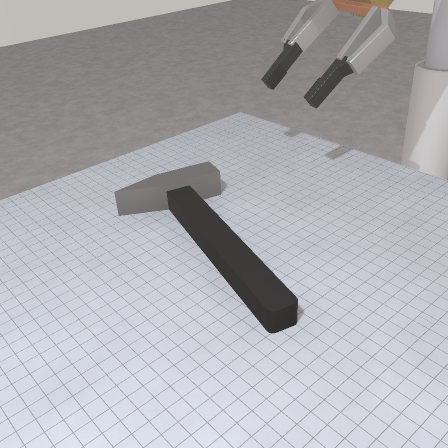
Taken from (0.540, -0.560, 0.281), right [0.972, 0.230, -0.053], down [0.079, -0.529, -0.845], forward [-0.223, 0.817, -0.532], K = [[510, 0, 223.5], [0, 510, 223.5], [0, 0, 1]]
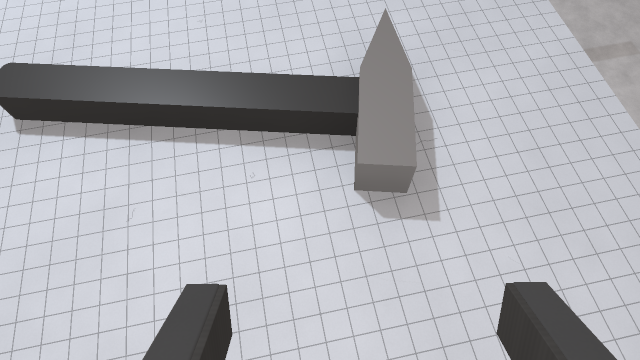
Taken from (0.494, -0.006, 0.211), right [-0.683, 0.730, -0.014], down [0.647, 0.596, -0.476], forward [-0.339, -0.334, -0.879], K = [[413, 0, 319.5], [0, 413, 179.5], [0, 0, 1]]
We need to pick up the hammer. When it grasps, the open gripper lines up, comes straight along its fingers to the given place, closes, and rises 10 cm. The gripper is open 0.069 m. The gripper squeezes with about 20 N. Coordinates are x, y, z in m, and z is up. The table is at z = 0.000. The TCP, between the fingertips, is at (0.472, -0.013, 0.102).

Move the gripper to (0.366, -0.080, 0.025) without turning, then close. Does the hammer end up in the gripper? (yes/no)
yes

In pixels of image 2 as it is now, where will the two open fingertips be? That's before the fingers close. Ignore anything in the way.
(322, 110) and (446, 109)

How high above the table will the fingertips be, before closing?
0.025 m
